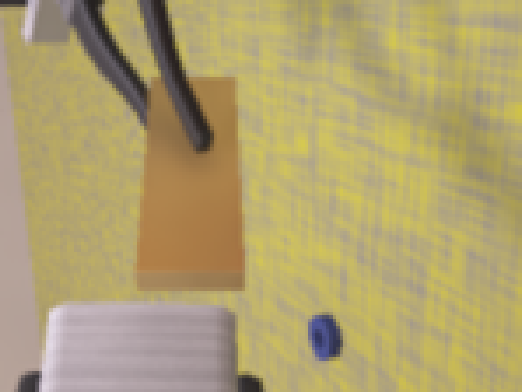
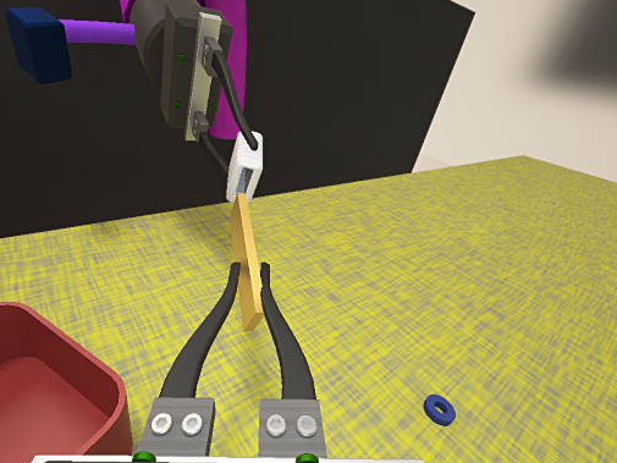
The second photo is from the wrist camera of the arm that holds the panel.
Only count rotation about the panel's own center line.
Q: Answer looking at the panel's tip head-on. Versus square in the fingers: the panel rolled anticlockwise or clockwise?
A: anticlockwise

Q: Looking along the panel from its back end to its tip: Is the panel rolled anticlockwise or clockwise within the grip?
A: clockwise

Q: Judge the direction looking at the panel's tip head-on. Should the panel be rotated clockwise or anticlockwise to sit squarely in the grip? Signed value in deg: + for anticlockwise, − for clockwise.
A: -17.7
